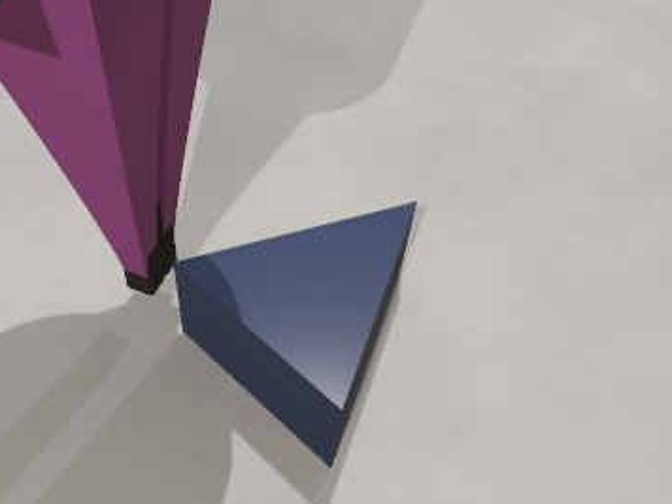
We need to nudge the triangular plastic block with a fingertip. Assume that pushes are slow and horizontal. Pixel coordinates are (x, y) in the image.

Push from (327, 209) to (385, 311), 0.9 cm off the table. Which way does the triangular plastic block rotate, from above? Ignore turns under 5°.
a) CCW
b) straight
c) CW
c

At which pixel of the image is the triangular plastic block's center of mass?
(308, 319)
